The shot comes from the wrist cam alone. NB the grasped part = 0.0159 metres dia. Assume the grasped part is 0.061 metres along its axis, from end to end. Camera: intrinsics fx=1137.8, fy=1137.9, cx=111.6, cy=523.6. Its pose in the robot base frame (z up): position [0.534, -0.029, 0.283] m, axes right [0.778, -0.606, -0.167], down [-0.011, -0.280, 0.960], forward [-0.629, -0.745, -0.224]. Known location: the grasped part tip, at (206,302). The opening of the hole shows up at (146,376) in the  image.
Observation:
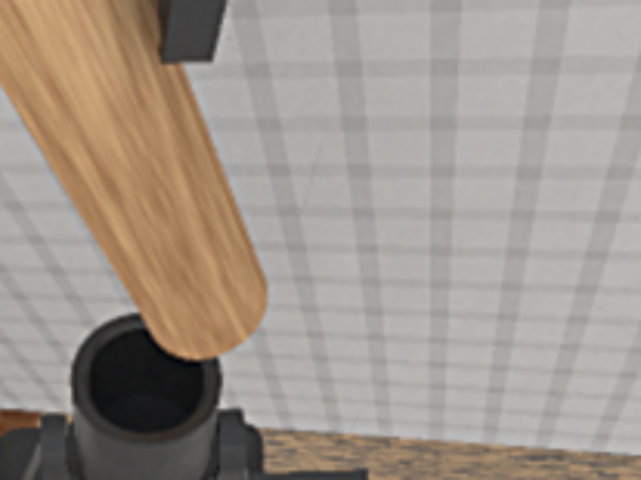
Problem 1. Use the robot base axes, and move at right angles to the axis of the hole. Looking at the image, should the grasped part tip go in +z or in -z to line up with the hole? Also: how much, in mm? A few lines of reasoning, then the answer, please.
Move right ≈ -7.2 mm, along [0.80, -0.60, -0.07]
Move away from the camera ≈ -0.4 mm, along [-0.14, -0.06, -0.99]
z: -7.2 × -0.07 + -0.4 × -0.99 = 0.9 mm
So: +z, 0.9 mm
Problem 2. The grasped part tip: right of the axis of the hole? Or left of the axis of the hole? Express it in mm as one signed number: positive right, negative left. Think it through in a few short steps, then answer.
Leading end at (206,302), hole at (146,376)
Gap along the axis ≈ 20.2 mm
Pushed straight in, it lands at (196,378)
Its miss has a component of 50.3 px right
Scale that way ≈ 6.98 px/mm
Offset = 50.3 / 6.98 = 7.2 mm
So: +7.2
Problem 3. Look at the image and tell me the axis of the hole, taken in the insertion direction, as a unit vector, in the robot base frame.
[-0.59, -0.80, 0.13]
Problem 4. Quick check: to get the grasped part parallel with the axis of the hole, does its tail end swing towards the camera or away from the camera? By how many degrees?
away, 3°
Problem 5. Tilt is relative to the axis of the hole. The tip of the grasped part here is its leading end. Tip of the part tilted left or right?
Right
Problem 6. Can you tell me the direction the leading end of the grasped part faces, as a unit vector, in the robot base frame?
[-0.31, -0.95, 0.06]
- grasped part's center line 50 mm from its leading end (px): (66,18)
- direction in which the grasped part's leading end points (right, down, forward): [0.32, 0.32, 0.89]
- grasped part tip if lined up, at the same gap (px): (149,300)
